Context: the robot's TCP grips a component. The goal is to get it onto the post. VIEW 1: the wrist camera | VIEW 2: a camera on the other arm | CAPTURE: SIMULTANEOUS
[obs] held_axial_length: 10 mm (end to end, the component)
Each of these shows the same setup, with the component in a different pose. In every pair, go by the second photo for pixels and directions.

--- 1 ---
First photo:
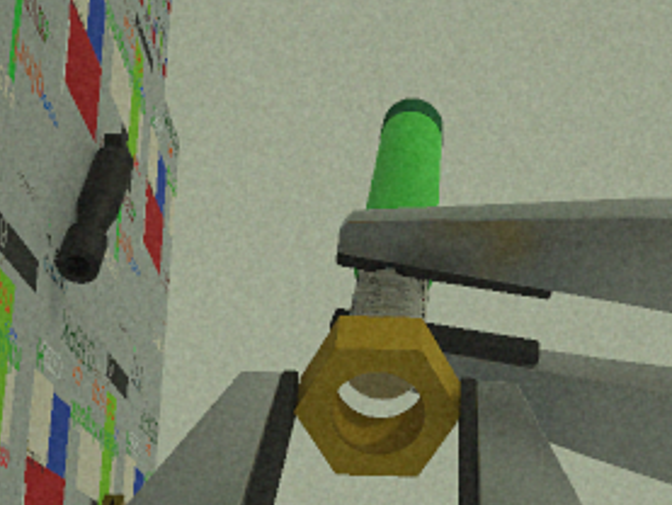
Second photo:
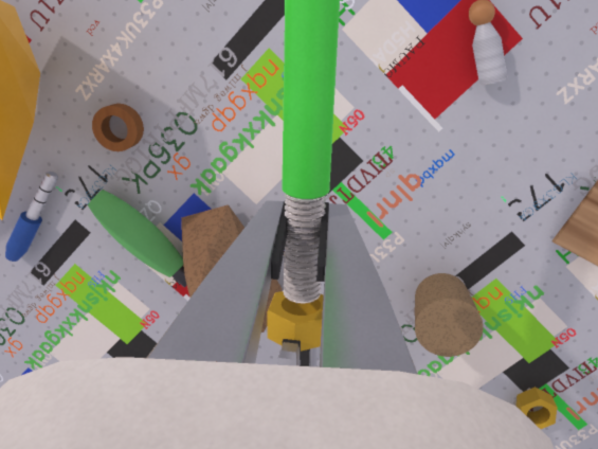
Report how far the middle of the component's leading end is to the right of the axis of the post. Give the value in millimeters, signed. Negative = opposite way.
0

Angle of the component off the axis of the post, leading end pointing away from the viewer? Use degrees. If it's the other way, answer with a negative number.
2

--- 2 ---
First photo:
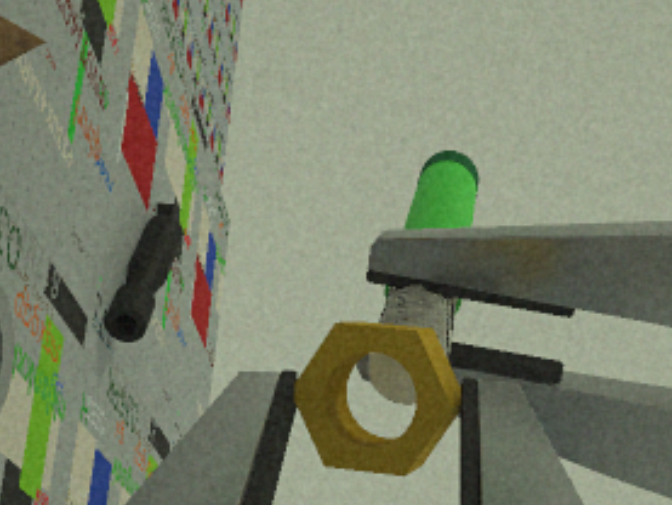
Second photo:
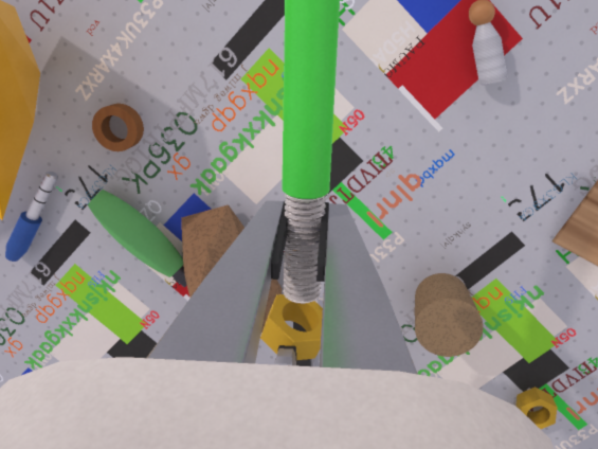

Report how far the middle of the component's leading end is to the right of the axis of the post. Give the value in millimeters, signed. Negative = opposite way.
0

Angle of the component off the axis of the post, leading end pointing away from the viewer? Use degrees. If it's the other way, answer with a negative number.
-13

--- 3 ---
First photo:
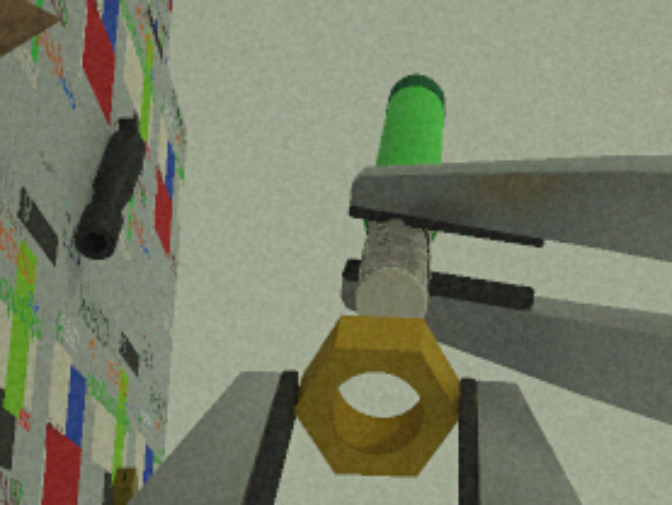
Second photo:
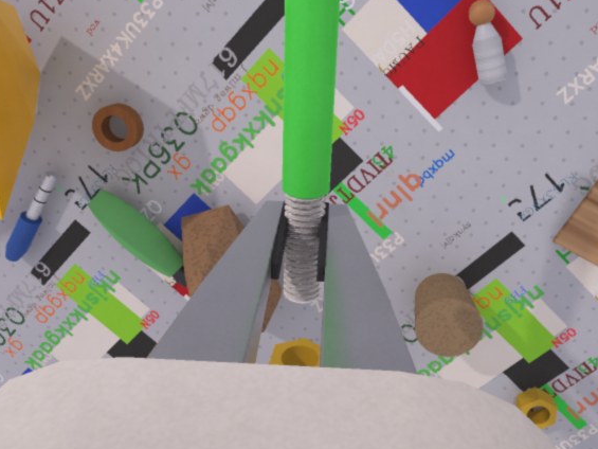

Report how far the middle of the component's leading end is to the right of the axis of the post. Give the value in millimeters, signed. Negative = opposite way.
0

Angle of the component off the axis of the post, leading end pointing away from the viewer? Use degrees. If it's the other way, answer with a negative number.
0

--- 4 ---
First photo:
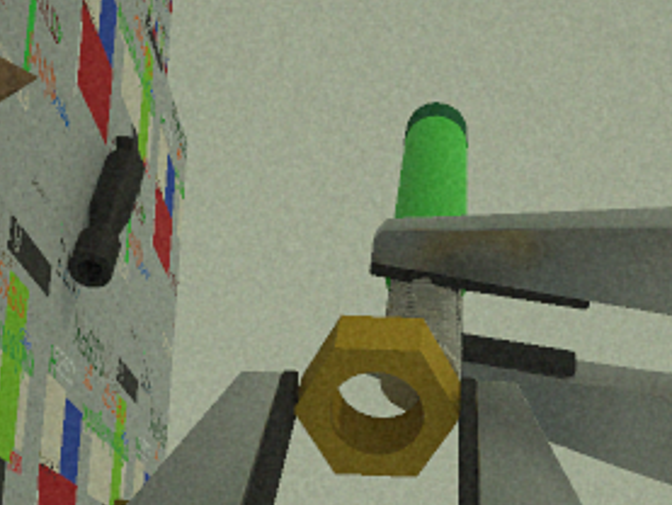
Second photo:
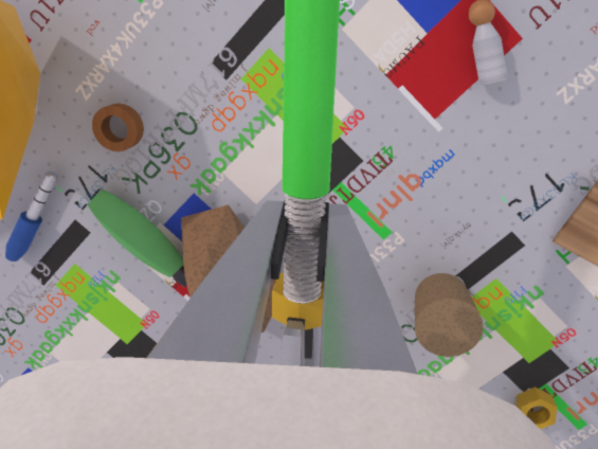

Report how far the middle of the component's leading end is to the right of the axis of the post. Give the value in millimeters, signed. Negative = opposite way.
1

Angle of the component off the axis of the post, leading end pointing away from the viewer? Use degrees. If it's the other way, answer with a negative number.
0

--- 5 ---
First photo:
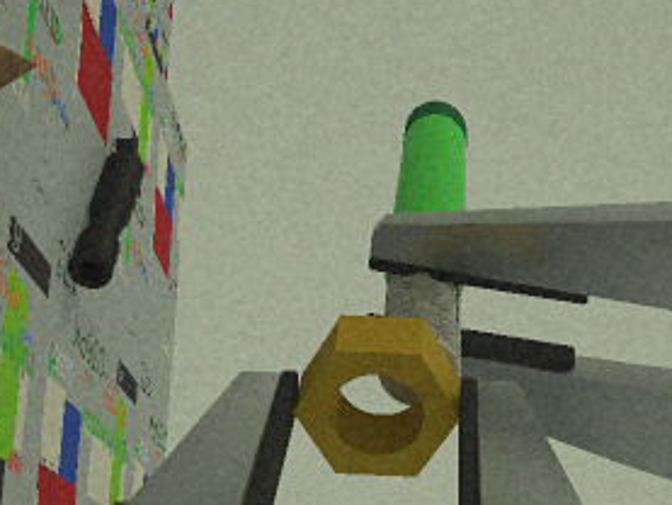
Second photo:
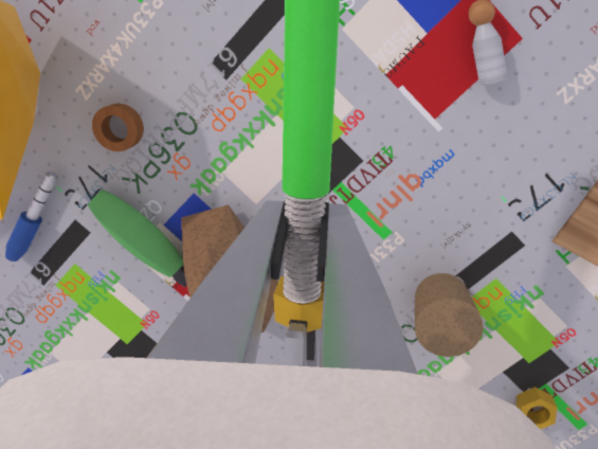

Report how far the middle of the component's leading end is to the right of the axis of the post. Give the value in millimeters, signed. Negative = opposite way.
1

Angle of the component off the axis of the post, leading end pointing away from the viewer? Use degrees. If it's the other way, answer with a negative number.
0

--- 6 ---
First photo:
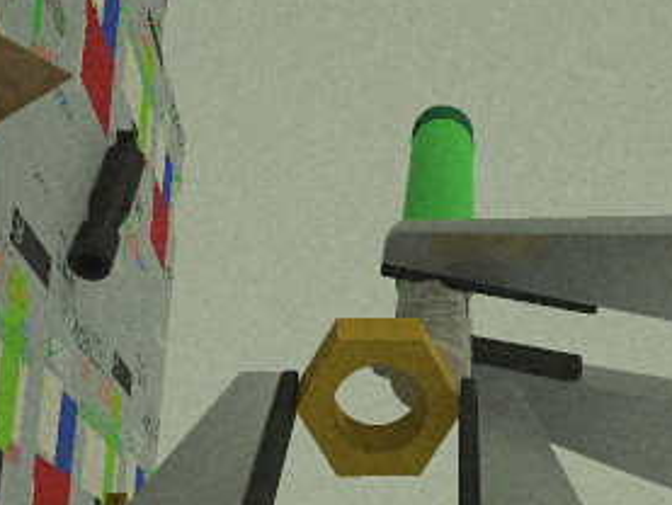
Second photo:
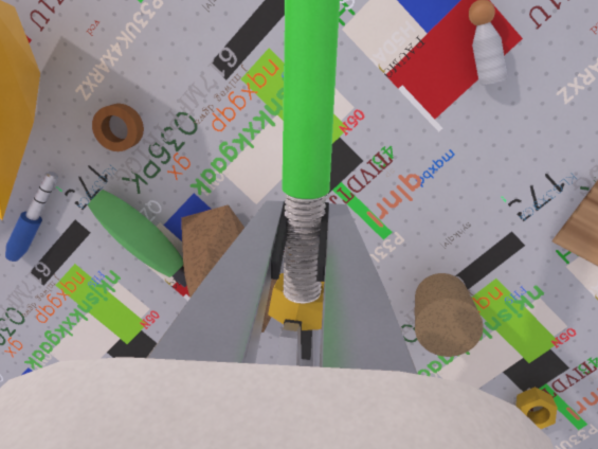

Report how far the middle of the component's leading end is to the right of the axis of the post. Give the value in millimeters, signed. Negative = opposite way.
1

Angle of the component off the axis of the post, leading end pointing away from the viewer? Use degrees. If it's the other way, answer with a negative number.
5
